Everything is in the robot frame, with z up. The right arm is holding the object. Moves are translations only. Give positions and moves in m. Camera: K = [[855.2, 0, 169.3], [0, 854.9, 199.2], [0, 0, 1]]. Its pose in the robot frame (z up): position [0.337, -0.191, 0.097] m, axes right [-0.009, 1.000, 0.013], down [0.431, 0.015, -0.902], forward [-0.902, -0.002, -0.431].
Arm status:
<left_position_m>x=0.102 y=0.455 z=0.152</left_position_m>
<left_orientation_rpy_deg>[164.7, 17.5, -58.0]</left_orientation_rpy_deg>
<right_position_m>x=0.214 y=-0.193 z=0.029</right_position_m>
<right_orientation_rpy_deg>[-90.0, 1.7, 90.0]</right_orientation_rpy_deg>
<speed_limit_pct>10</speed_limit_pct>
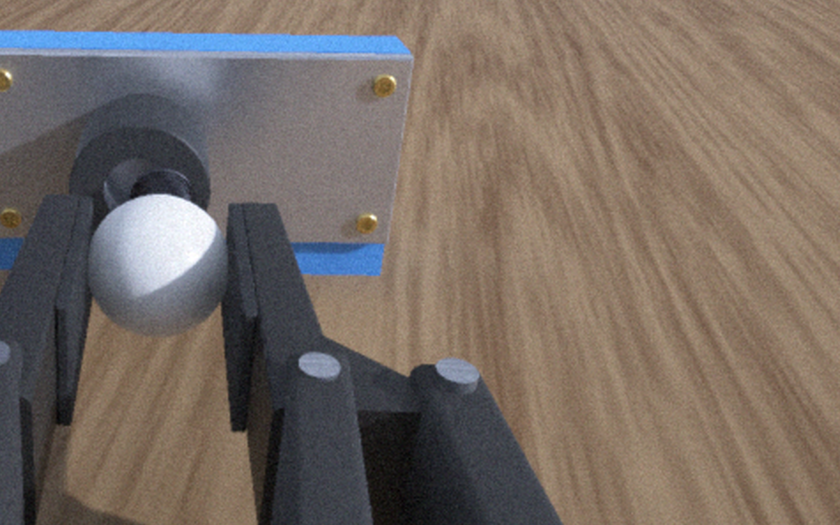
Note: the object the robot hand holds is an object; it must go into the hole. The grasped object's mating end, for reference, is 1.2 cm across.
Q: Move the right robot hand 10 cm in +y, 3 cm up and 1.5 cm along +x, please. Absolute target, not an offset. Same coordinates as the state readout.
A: x=0.229 y=-0.093 z=0.059
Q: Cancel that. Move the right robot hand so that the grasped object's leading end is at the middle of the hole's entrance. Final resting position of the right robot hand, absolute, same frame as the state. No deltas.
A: x=0.212 y=-0.197 z=0.029
